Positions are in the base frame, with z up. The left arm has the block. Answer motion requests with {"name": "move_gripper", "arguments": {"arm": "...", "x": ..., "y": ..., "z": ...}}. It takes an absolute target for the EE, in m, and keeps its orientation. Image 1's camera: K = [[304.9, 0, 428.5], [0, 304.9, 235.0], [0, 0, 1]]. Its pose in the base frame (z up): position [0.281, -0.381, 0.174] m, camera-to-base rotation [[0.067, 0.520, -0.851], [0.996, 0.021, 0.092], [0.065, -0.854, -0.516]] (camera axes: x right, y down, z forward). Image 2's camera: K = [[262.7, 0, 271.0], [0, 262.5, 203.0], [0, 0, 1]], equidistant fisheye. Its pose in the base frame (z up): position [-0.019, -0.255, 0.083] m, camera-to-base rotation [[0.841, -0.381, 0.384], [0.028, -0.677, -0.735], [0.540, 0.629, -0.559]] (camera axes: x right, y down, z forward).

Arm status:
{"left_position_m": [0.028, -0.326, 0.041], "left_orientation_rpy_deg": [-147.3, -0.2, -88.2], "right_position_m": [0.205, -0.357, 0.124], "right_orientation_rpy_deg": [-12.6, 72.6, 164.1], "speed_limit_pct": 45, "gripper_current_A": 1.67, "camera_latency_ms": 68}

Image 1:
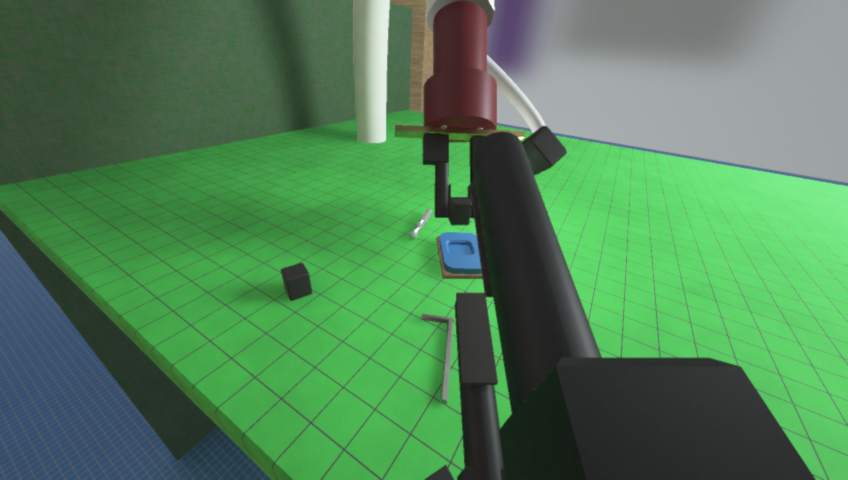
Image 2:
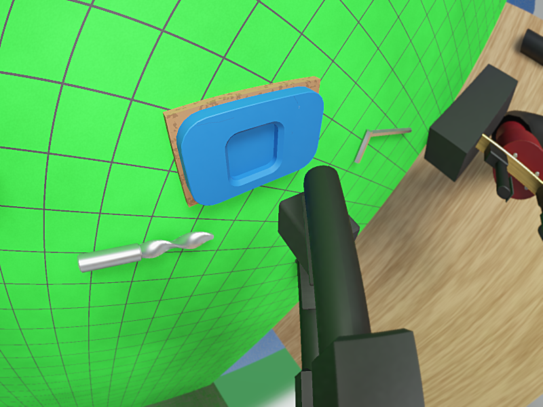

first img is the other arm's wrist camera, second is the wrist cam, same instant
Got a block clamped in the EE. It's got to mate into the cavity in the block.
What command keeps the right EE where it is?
{"name": "move_gripper", "arguments": {"arm": "right", "x": 0.205, "y": -0.357, "z": 0.124}}
